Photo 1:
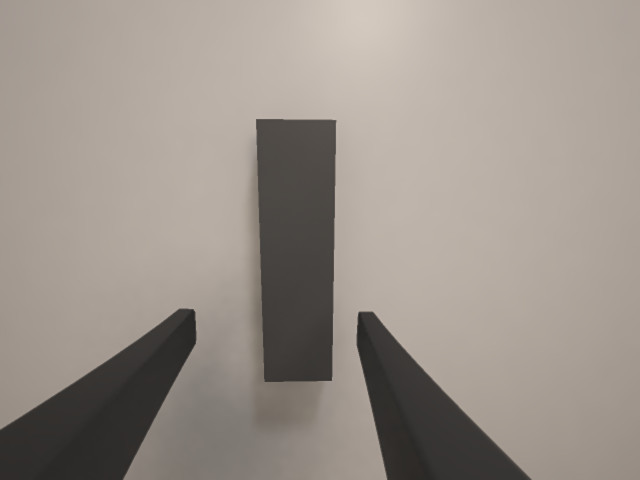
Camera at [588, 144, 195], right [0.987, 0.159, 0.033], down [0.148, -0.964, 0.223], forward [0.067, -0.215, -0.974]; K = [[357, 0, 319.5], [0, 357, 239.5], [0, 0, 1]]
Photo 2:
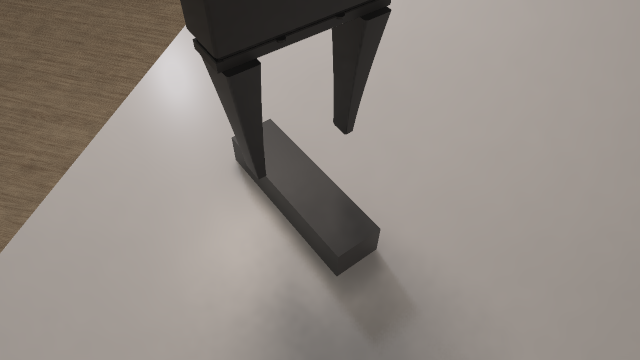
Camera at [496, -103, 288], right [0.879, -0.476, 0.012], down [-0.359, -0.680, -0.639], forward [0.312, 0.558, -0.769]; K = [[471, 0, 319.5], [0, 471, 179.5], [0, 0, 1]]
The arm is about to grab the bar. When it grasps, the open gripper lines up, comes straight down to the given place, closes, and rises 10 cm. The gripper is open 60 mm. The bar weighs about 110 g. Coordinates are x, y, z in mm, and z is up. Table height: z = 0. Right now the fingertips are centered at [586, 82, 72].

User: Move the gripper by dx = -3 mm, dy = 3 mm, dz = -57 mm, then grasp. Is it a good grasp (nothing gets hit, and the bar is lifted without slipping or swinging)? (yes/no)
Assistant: yes

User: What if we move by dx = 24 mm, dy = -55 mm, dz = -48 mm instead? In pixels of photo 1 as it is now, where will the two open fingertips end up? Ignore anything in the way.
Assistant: [258, 384] and [369, 385]

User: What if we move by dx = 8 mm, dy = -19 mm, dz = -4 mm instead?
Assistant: [214, 368] and [365, 369]
